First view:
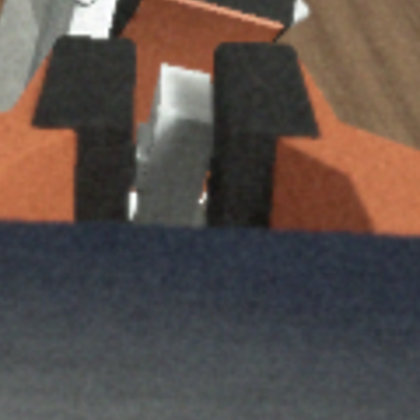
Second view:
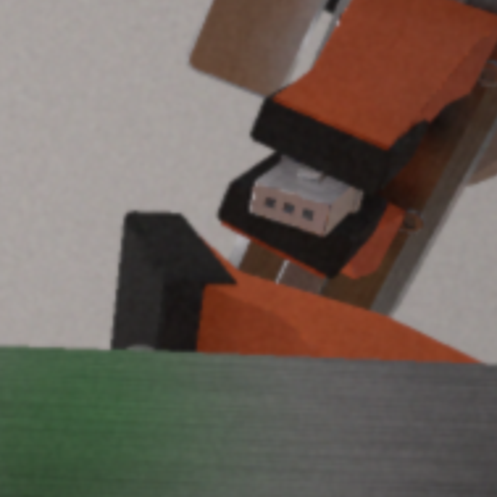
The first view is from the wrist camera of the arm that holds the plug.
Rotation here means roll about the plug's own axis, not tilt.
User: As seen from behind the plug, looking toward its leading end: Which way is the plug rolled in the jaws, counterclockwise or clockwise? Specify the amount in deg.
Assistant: Clockwise, 10 deg
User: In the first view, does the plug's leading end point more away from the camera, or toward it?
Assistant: Away
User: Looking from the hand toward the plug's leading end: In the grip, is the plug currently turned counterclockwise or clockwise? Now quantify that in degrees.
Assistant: Clockwise, 10 deg
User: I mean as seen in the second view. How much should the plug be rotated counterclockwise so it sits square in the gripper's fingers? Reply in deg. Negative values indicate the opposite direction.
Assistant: -10
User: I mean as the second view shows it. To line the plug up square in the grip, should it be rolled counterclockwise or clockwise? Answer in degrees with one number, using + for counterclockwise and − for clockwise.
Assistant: -10
